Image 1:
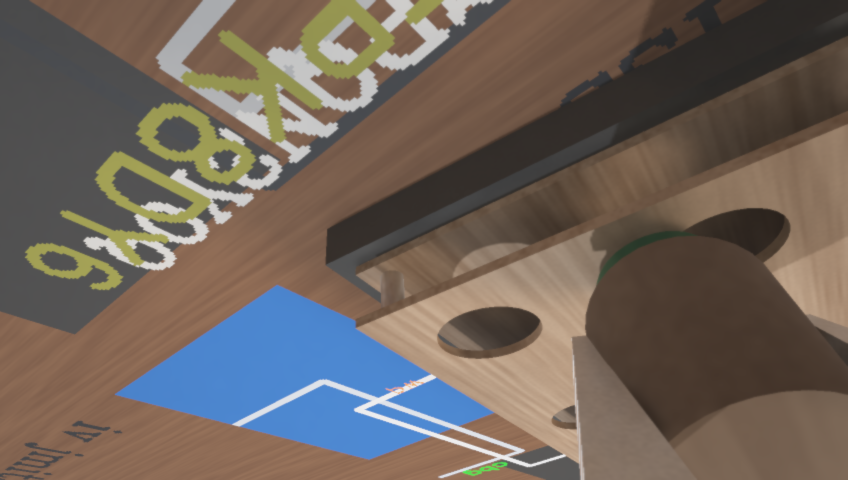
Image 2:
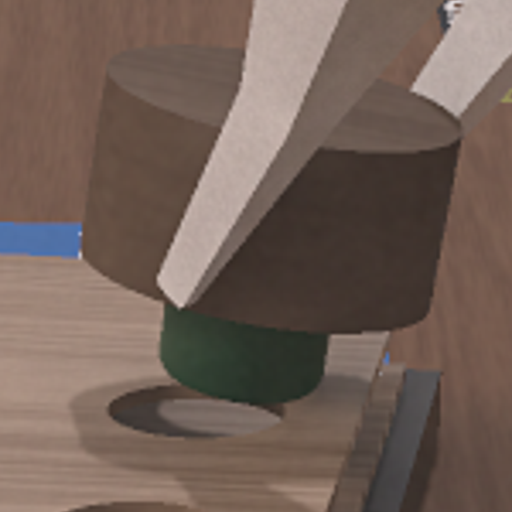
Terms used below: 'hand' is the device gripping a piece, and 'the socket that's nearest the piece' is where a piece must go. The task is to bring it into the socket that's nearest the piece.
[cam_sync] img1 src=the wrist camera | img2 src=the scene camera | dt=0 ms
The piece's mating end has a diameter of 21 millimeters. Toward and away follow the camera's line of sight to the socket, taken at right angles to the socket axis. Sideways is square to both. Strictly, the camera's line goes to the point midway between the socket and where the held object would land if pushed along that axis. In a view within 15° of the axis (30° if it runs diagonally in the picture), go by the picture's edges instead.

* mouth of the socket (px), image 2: (196, 410)
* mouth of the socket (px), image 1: (721, 249)
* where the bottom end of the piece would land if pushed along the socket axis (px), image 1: (649, 265)
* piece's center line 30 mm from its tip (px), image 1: (741, 428)

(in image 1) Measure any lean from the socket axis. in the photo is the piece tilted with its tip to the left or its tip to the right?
left

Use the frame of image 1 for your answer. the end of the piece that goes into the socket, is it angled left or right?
left
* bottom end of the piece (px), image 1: (652, 274)
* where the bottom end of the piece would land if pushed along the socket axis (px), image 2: (239, 384)
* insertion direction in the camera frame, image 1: [-0.07, -0.78, 0.62]
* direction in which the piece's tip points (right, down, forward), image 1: [-0.08, -0.65, 0.76]
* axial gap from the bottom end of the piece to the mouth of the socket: 2 mm
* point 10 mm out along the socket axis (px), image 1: (746, 298)
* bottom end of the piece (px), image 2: (239, 368)

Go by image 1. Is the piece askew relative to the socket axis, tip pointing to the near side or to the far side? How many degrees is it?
far side, 8.6°
